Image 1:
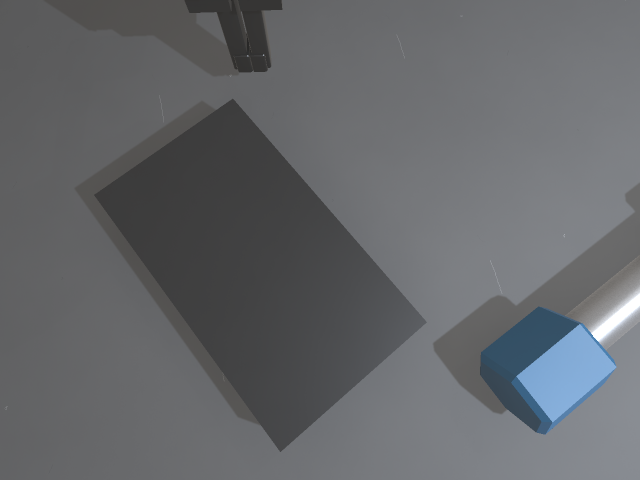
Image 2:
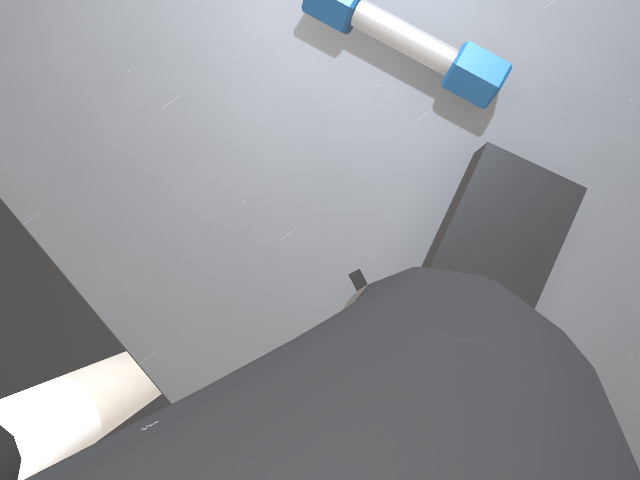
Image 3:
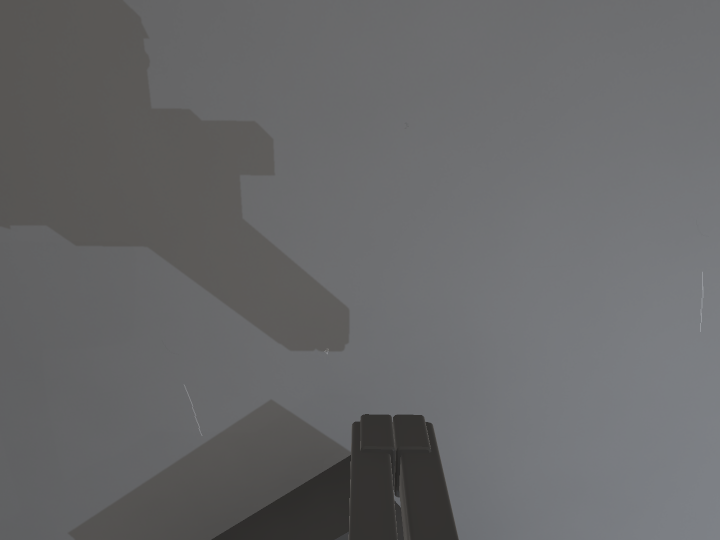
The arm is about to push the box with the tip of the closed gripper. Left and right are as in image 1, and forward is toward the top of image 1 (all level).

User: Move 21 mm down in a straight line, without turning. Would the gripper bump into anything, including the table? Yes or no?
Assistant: No
